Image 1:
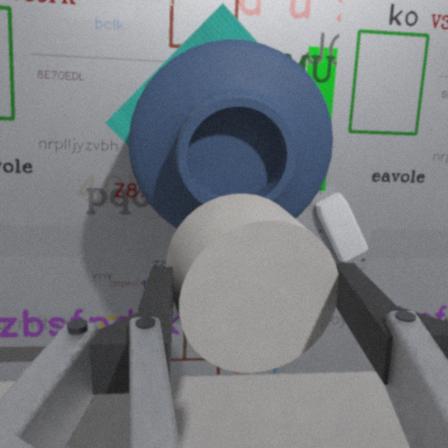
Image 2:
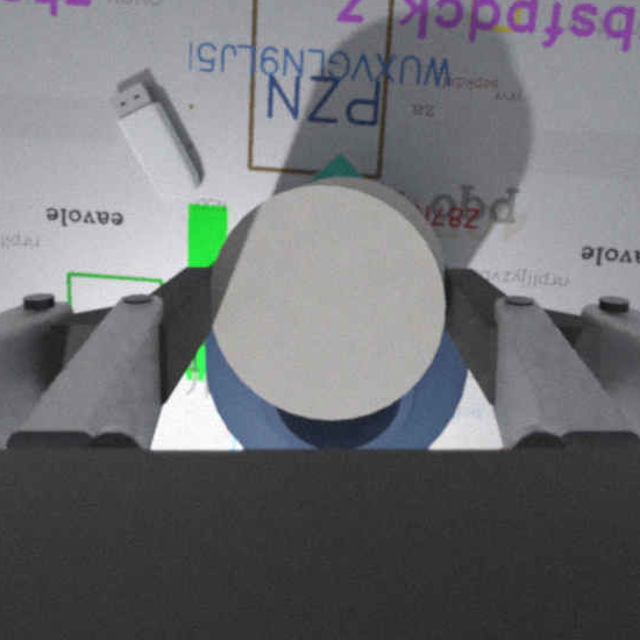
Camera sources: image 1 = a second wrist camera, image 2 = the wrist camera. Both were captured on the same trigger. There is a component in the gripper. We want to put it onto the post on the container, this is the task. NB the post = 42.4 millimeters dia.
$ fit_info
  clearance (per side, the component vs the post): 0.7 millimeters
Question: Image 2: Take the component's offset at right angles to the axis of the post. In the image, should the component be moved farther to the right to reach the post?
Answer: No
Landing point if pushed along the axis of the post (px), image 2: (344, 265)
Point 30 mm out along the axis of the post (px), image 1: (247, 176)
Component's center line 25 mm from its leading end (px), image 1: (258, 294)
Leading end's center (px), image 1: (236, 261)
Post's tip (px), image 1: (237, 157)
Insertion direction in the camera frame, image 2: [-0.03, -0.14, 0.99]
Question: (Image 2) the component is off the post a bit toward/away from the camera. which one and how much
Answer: toward, 33.5 mm
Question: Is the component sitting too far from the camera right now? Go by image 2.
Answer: No
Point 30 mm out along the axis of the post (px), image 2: (339, 442)
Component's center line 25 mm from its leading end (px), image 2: (326, 301)
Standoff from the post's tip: 12.1 mm
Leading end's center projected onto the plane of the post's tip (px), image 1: (232, 248)
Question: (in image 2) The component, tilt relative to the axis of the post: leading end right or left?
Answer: Right
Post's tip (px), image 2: (338, 389)
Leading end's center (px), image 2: (344, 276)
